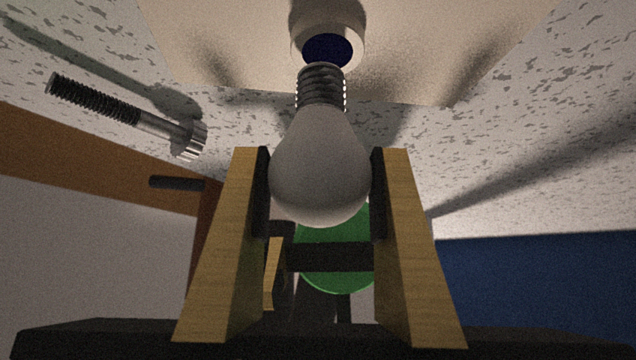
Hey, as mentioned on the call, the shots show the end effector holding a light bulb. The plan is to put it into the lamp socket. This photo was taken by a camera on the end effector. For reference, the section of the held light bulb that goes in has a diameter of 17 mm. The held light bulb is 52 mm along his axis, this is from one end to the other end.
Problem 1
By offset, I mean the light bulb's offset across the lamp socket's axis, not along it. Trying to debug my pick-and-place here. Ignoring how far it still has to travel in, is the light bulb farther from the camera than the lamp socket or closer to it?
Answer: Farther
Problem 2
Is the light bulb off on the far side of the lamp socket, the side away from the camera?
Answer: Yes
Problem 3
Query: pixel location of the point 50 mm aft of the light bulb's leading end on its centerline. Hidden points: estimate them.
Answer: (319, 219)
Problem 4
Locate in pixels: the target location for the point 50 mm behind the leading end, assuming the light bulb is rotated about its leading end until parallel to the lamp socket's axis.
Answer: (319, 219)
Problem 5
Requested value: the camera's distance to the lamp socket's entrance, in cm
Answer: 10.8 cm
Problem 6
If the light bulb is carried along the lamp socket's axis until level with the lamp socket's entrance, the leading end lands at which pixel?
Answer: (321, 61)
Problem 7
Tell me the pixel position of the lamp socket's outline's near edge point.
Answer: (327, 32)
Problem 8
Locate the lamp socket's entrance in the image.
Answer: (327, 53)
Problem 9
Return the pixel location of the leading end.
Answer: (320, 77)
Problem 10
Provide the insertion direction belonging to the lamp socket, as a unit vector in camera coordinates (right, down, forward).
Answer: [0.02, -0.94, 0.33]
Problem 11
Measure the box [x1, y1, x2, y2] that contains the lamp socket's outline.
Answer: [301, 32, 352, 71]
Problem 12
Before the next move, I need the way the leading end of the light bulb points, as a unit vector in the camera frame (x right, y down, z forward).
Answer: [0.02, -0.94, 0.33]
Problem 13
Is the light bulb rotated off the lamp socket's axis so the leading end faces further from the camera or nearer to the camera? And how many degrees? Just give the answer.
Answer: 0.0°
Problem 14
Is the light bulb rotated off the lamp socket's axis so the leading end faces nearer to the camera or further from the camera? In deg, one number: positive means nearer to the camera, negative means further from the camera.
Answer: 0.0
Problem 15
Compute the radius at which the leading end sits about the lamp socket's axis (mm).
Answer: 4.1 mm
